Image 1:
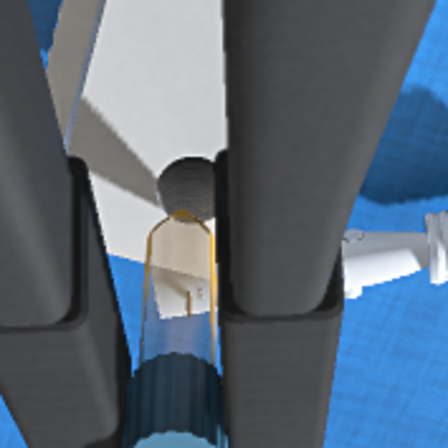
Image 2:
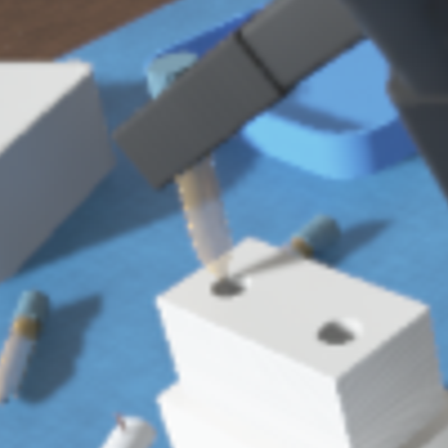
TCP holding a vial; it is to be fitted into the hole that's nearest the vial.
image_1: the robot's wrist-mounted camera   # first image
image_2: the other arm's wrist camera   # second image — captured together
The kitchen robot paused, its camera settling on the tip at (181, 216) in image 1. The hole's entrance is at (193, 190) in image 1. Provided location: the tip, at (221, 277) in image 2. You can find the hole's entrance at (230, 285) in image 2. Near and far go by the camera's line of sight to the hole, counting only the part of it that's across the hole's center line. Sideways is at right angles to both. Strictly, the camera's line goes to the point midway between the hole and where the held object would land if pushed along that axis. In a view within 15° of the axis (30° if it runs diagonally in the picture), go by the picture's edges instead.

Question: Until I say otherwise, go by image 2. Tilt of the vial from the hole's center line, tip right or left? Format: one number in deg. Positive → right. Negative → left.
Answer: 0
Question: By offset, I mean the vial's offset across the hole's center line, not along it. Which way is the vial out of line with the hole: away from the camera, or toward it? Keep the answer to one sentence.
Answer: It is out of line away from the camera.
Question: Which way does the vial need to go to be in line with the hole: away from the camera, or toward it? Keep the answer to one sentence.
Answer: It needs to go toward the camera.
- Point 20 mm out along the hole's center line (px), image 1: (191, 273)
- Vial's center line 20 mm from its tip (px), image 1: (179, 301)
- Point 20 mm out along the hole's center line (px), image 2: (211, 206)
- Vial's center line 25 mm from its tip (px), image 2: (197, 177)
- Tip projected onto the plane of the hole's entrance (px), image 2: (222, 280)
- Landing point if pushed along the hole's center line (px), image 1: (181, 213)
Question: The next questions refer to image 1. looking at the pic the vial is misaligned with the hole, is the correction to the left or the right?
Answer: to the right
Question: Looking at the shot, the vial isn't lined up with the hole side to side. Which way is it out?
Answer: Left
